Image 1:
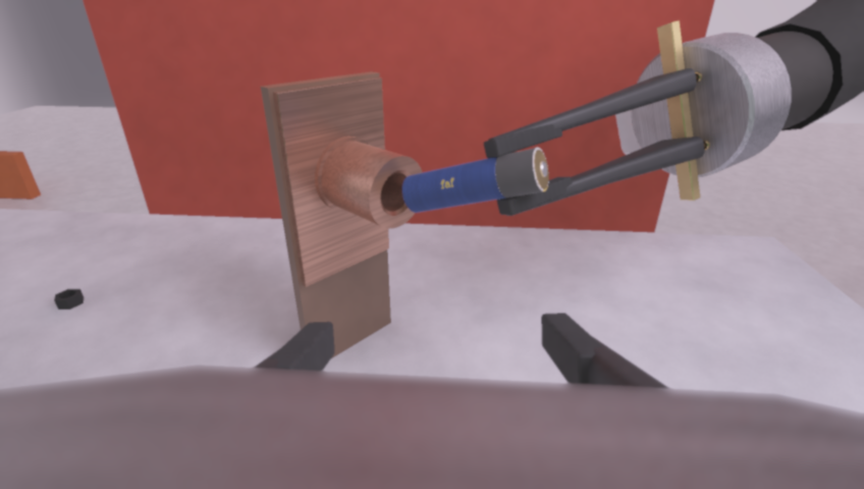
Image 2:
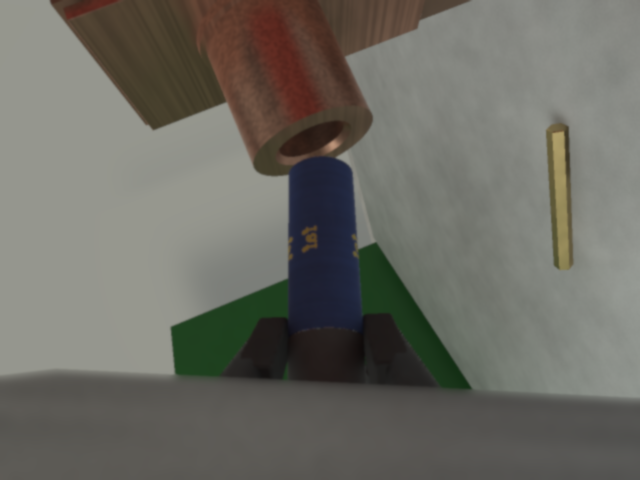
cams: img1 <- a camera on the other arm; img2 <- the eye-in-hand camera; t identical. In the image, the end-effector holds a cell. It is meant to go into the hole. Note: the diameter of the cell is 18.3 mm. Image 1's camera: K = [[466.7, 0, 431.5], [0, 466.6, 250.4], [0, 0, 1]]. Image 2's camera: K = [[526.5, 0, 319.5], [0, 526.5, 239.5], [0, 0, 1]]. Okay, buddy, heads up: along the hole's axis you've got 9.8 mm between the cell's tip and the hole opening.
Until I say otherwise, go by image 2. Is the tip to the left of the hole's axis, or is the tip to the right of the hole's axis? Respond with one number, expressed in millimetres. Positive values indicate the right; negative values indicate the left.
-1.8
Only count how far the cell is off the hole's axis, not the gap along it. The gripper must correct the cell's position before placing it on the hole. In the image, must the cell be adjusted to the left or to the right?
To the right
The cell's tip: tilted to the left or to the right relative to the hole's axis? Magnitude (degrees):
18° right
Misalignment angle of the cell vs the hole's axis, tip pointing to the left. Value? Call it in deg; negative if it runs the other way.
-18
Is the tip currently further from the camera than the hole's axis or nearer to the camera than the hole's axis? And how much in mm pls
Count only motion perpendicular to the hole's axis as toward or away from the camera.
1.1 mm nearer
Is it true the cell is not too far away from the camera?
Yes
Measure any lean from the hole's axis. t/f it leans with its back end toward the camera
true
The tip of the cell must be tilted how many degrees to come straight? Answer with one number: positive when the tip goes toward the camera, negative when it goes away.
+19°
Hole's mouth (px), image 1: x=398, y=193
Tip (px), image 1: x=413, y=194
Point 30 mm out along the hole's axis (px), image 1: x=442, y=209
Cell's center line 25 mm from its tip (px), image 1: x=457, y=185
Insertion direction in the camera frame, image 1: [-0.73, -0.33, 0.60]
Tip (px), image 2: x=320, y=174
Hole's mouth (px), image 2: x=313, y=143
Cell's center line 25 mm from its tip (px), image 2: x=323, y=253
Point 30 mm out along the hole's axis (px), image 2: x=355, y=237
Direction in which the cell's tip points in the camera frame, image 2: [-0.02, -0.88, 0.47]
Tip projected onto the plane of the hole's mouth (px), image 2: x=307, y=145
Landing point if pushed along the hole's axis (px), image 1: x=399, y=189
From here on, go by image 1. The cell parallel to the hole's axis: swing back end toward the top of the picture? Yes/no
No
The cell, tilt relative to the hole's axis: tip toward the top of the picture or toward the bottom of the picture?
Down
